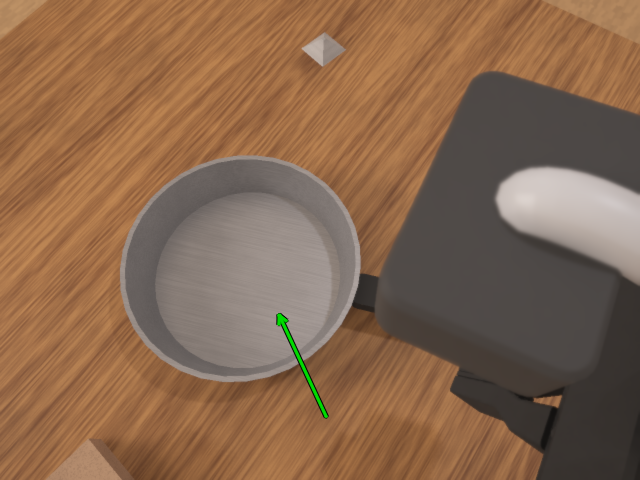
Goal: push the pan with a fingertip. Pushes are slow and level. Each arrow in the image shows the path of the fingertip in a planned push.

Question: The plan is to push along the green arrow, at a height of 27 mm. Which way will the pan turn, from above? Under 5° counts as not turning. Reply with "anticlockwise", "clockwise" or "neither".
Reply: neither
